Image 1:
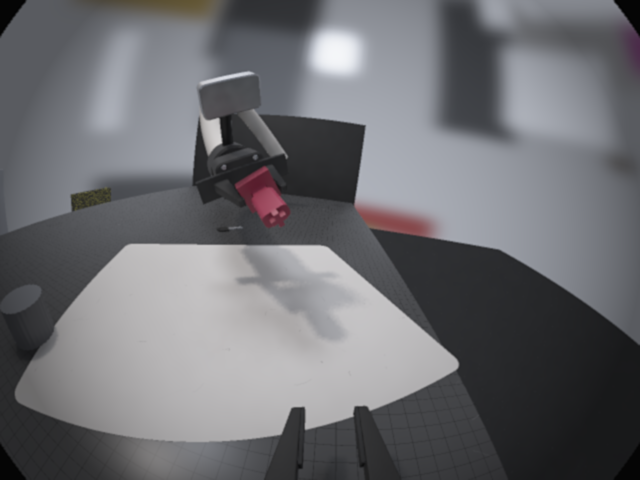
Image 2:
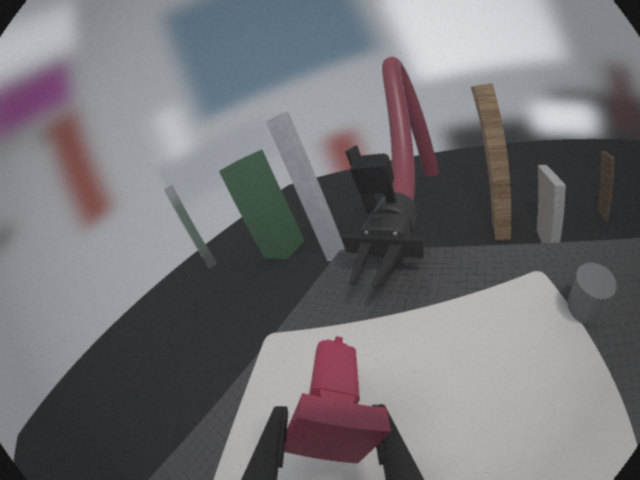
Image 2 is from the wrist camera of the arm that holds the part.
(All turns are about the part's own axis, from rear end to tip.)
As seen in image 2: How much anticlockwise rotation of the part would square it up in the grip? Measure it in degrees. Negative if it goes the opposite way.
16
